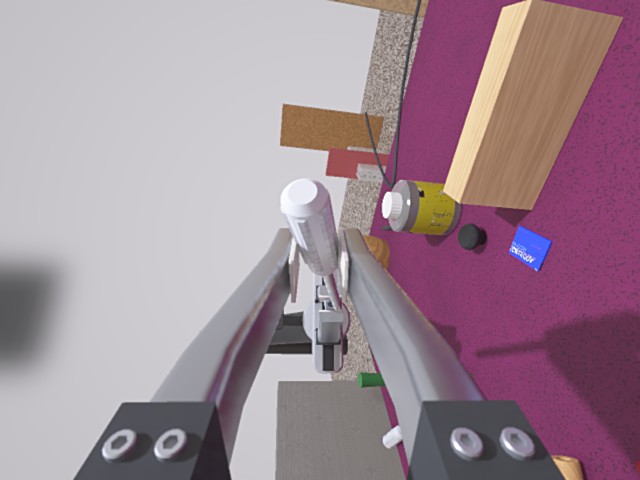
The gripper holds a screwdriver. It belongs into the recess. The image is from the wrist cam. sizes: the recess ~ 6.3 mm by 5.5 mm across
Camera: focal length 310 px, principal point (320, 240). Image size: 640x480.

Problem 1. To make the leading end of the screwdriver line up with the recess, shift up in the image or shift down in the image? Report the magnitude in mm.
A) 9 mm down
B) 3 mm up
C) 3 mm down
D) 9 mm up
B
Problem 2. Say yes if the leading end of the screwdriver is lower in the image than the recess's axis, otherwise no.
Yes
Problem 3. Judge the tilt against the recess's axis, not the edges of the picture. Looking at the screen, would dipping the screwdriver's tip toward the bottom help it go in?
No
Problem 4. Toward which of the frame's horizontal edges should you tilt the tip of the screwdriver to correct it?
Toward the top edge
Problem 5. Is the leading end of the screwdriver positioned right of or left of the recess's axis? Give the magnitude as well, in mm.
Right, 4 mm
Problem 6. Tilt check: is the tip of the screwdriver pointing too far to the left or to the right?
right
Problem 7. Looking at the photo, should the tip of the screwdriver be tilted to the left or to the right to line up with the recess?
To the left.
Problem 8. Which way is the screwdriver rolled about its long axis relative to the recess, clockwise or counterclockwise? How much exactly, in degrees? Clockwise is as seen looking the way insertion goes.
Unclear from this view: probably between 1 deg counterclockwise and 32 deg counterclockwise. A closer look or another angle would help.
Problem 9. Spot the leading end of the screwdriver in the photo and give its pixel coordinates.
(337, 306)
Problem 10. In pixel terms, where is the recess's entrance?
(331, 303)
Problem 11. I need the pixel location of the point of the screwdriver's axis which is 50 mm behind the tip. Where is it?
(330, 283)
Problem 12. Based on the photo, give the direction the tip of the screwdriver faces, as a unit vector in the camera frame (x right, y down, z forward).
[0.14, 0.46, 0.88]
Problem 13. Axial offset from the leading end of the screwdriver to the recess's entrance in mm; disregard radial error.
Unclear from nearly end-on: probably 3 to 29 mm. A look from the side would help.
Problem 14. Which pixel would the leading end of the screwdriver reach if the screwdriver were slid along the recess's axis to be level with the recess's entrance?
(336, 307)
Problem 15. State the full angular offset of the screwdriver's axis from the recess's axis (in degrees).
16 deg
